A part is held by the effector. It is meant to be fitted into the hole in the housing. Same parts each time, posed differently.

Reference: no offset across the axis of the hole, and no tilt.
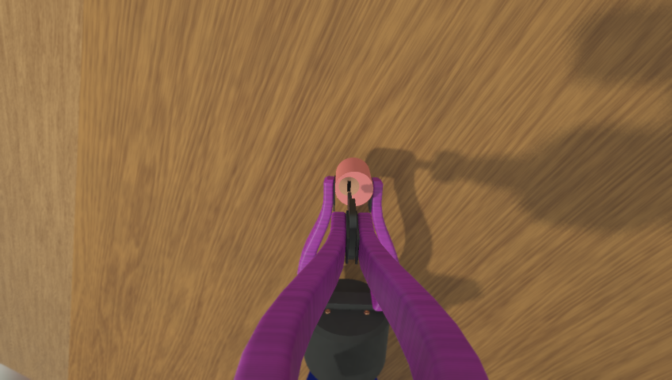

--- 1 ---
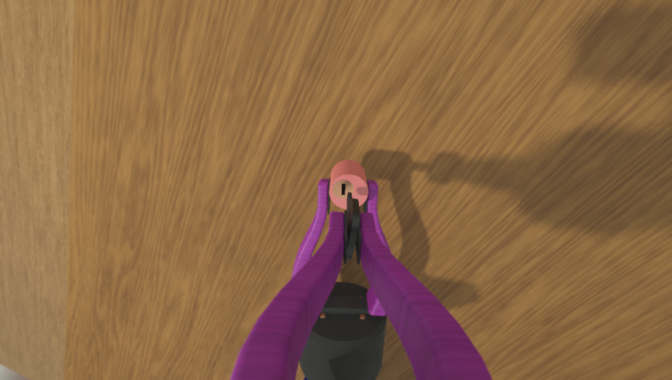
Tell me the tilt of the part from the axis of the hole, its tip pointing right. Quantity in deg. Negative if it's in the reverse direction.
0
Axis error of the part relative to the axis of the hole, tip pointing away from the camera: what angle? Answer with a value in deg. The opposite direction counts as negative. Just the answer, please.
0
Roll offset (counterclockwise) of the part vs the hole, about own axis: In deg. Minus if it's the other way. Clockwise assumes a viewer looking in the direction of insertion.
-8
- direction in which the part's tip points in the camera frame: [0.01, -0.43, 0.90]

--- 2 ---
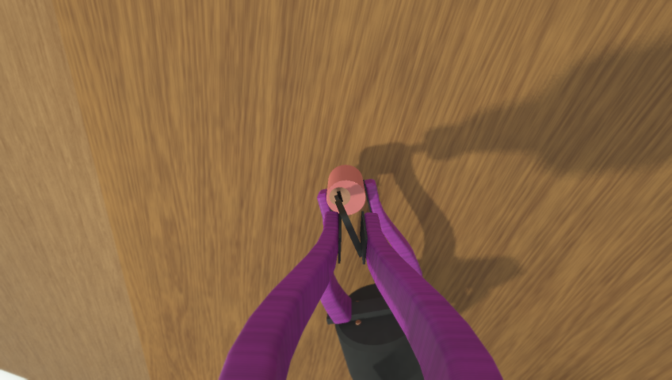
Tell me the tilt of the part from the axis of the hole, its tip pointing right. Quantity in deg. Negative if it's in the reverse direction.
-11
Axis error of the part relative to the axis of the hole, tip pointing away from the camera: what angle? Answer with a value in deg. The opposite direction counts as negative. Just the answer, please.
3
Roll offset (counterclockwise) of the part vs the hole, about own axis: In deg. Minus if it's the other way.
8
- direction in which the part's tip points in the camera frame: [-0.19, -0.37, 0.91]

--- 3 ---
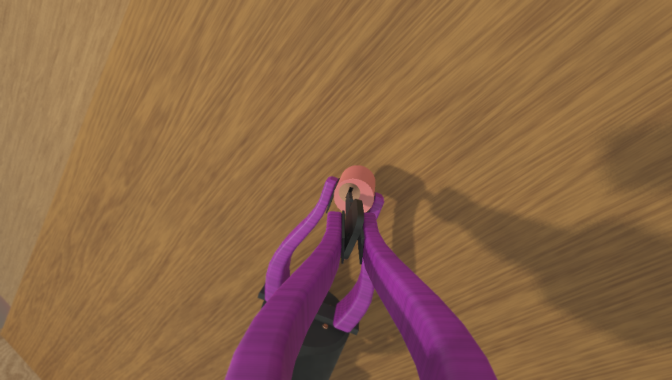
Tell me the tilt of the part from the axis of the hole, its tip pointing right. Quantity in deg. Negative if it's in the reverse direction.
-9
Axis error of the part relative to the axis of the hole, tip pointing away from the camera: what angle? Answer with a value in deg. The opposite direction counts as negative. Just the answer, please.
-1
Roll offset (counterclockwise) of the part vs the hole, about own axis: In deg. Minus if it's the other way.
-1
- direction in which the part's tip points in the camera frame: [0.01, -0.43, 0.90]
